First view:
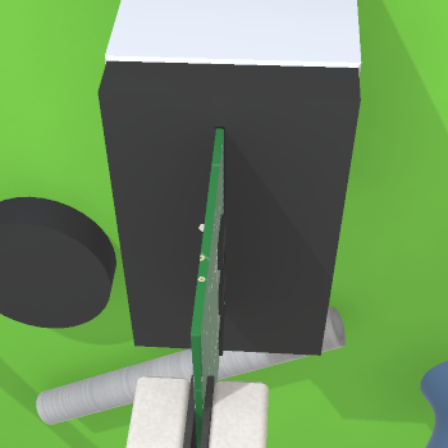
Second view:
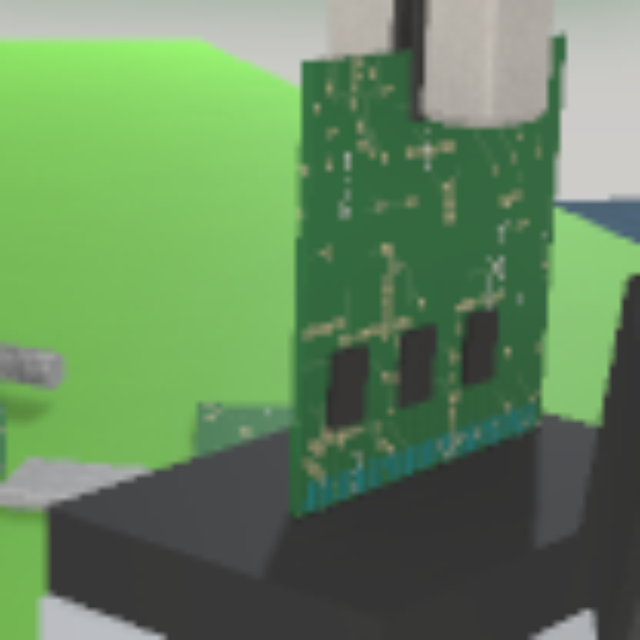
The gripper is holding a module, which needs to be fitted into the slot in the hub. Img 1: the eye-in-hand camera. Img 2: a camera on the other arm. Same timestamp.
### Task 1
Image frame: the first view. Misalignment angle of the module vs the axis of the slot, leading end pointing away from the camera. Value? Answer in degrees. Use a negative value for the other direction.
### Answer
0

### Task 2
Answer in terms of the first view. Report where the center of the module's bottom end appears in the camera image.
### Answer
(220,228)

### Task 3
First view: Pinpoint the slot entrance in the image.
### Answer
(220,227)

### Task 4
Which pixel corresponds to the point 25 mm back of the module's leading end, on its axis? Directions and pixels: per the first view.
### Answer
(212,309)

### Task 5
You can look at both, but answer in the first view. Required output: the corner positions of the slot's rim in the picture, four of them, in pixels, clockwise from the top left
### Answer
(214,127), (225,127), (225,306), (216,306)

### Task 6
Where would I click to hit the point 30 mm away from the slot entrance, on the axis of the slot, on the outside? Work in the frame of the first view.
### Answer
(210,327)

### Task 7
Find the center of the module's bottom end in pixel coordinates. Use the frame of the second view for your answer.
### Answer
(423,467)

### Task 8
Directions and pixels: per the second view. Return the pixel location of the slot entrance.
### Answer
(422,468)

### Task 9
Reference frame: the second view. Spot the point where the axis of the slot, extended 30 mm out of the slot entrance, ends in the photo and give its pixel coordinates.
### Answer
(434,243)

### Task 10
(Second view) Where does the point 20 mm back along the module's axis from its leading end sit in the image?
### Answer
(430,319)

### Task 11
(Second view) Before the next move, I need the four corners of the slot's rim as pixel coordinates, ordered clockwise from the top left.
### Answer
(285,516), (527,425), (540,428), (298,520)

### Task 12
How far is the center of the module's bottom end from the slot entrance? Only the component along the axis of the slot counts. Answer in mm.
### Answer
0.2 mm

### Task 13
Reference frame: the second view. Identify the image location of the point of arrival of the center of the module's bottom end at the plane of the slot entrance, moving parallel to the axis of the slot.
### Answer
(423,468)

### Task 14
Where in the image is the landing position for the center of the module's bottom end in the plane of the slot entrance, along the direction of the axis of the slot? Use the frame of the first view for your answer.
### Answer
(220,227)
